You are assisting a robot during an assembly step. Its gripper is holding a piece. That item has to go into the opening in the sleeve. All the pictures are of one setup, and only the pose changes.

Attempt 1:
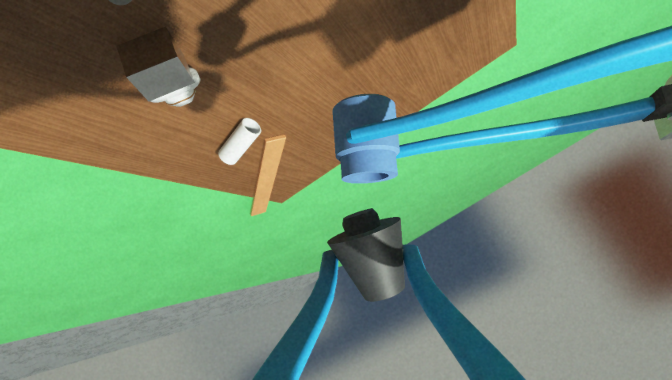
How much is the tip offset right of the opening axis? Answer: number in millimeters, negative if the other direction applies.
-5.0
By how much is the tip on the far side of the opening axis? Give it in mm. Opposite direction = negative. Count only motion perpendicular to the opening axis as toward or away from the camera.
3.0
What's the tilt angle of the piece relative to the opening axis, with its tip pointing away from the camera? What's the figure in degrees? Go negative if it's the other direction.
-13
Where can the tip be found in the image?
(357,213)
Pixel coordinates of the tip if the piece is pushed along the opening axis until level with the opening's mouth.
(355,180)
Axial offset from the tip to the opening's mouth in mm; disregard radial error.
11.7 mm

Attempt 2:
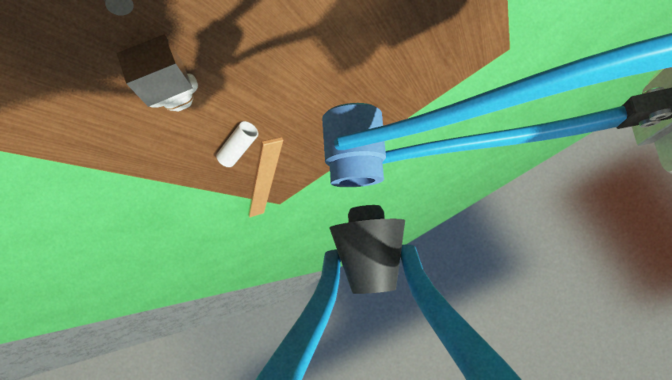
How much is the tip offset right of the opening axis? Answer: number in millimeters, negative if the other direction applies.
2.1
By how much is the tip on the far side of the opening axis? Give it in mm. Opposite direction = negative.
-0.2
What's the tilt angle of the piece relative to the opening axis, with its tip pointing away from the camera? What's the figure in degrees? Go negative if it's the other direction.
1
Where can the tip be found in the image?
(365,207)
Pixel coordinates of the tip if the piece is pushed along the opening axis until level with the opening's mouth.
(363,181)
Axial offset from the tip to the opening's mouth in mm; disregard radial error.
9.6 mm

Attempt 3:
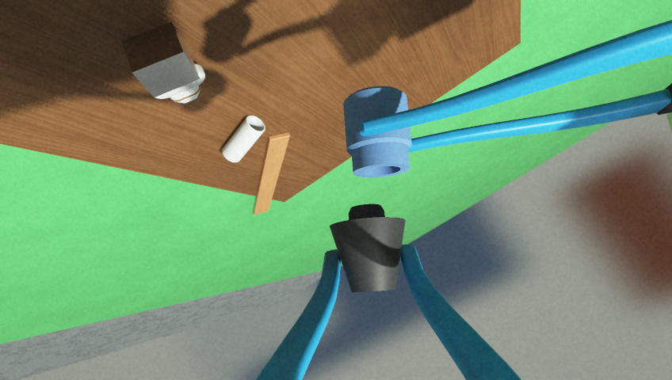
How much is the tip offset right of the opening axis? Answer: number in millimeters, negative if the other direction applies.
-6.4
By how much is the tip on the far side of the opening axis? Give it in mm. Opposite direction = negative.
8.4
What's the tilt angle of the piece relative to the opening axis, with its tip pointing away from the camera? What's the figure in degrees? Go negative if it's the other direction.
3
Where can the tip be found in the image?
(365,207)
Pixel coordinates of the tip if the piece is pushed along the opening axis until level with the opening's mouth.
(363,177)
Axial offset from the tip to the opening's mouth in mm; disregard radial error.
10.7 mm

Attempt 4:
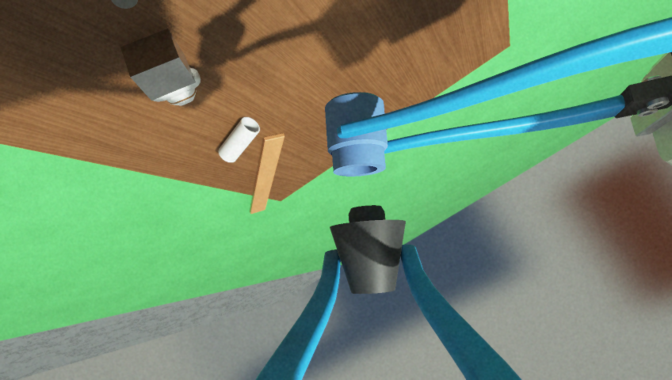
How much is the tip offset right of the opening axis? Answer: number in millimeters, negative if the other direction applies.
1.2
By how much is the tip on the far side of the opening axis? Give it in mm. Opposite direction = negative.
-1.8
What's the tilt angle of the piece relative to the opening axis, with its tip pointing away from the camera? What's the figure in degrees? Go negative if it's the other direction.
0
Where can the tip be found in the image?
(366,207)
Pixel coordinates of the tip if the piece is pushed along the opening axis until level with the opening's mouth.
(362,168)
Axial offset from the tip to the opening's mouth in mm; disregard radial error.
14.2 mm
